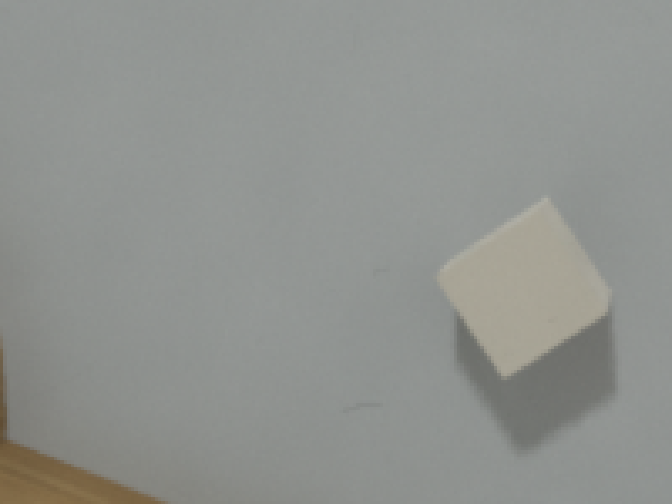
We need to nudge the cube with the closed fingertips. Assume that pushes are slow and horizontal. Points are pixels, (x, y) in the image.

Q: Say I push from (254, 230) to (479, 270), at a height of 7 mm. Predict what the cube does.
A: It slides along with almost no turn.
